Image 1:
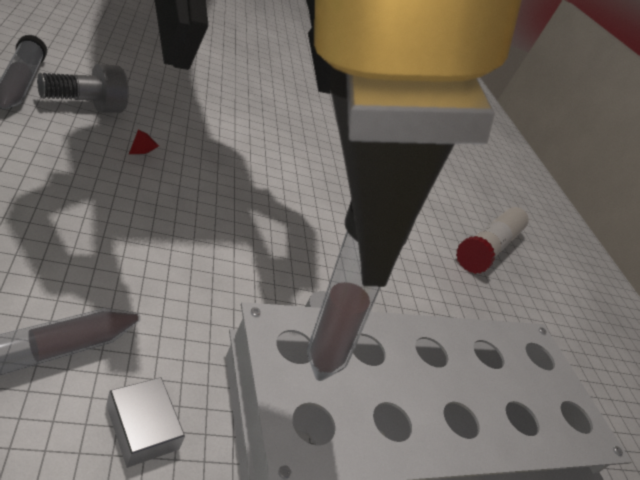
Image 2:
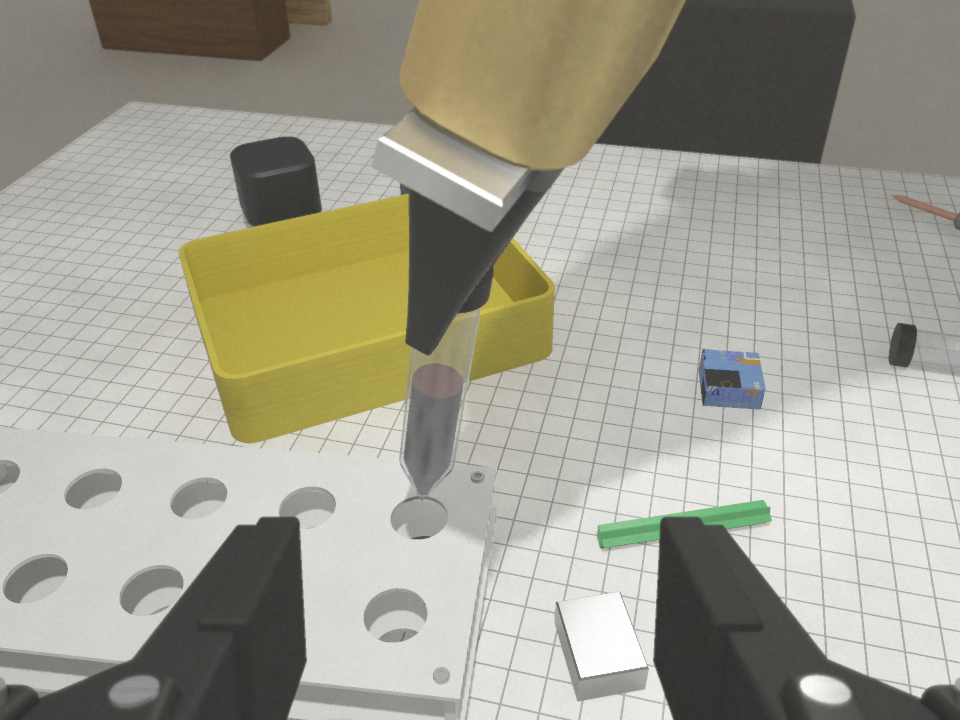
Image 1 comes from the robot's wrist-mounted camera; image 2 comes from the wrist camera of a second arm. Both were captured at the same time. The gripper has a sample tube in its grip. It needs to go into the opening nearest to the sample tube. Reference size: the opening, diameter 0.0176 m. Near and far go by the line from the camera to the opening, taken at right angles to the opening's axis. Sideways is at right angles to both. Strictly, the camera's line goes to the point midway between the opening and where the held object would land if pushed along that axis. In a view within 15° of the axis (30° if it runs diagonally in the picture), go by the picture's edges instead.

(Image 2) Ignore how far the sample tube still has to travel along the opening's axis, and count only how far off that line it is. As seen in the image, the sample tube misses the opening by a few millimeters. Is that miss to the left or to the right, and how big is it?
To the right, 1.6 mm
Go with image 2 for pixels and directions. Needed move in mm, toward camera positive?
-8.4 mm
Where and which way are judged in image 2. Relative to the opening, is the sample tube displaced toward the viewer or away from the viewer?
Toward the viewer
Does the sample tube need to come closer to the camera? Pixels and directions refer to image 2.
No.
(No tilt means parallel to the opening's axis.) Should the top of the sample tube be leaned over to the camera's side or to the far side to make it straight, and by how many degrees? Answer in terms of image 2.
To the far side, 3 degrees.
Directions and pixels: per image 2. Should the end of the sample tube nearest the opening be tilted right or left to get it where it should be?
right
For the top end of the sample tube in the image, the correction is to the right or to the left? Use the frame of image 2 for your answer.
left
